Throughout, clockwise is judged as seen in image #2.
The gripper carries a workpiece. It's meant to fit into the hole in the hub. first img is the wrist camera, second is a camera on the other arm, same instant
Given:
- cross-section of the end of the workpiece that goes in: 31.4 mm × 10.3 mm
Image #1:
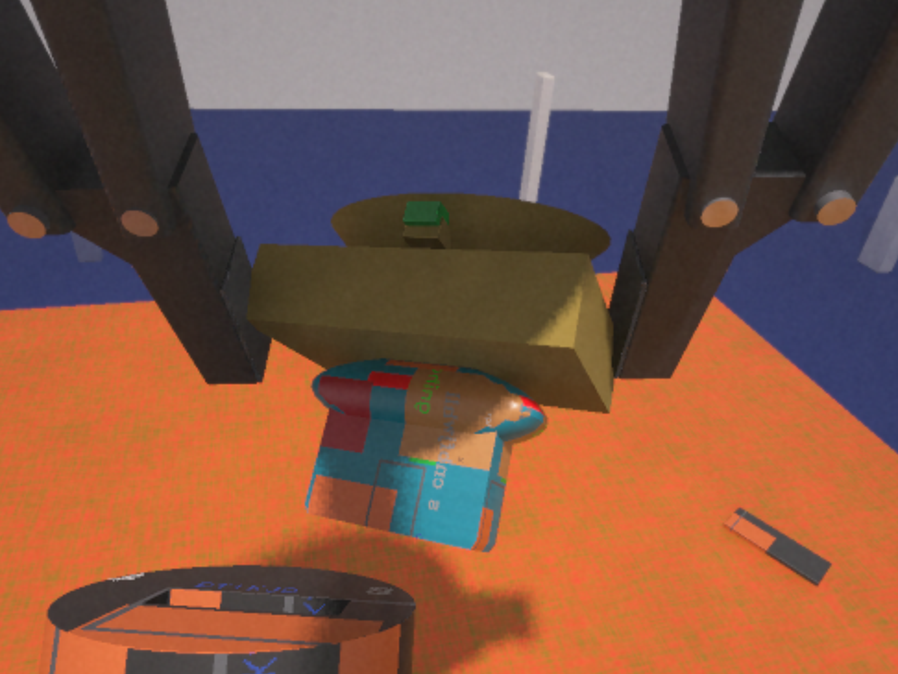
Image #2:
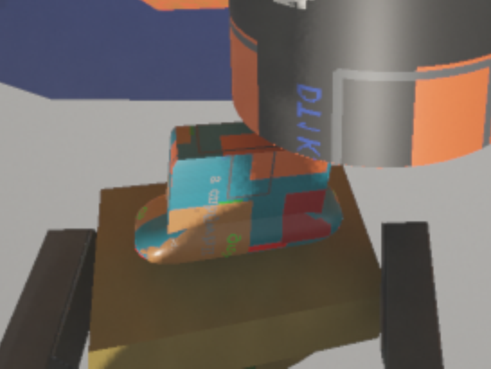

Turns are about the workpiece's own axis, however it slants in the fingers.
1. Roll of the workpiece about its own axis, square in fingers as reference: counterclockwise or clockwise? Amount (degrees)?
counterclockwise, 20°

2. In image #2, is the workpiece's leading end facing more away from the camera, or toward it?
toward

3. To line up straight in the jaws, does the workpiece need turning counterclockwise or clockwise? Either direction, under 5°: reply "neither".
clockwise
